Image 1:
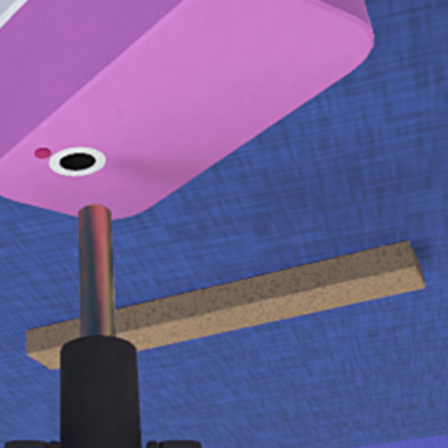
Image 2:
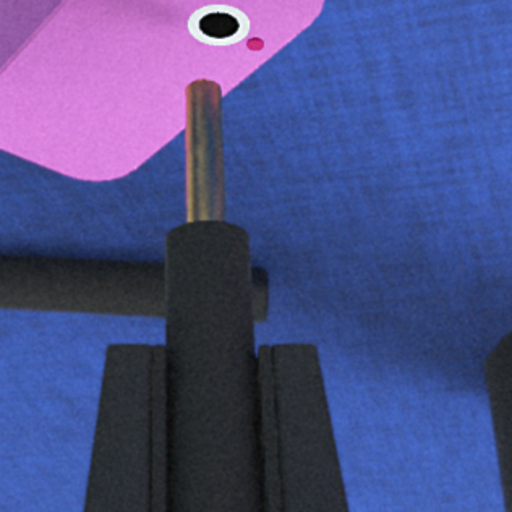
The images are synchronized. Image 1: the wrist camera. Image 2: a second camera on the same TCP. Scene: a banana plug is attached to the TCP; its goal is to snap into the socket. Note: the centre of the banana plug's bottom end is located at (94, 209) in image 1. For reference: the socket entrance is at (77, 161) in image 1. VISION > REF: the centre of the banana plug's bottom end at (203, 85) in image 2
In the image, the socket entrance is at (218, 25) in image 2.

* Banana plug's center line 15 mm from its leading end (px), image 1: (97, 326)
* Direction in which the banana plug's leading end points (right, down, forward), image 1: [0.00, -0.77, 0.64]
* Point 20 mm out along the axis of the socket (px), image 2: (214, 175)
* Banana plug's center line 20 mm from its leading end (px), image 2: (207, 258)
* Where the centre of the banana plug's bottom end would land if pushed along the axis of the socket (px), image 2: (205, 33)
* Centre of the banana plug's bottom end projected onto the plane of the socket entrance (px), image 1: (89, 155)
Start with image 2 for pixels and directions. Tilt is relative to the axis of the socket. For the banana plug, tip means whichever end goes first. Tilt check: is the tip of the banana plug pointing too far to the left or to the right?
left
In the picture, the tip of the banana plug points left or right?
left
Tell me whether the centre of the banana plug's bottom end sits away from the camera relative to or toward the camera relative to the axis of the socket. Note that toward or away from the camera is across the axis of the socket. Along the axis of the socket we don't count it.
Away
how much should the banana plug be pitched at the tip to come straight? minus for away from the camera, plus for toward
-5°
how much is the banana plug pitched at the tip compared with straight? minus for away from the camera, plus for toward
+5°
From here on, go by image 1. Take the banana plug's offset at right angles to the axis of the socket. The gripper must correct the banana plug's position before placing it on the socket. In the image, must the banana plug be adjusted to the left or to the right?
To the left
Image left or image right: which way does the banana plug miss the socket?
Image right
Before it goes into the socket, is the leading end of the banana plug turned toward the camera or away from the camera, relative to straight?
away
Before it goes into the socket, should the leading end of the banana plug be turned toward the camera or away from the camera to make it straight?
toward
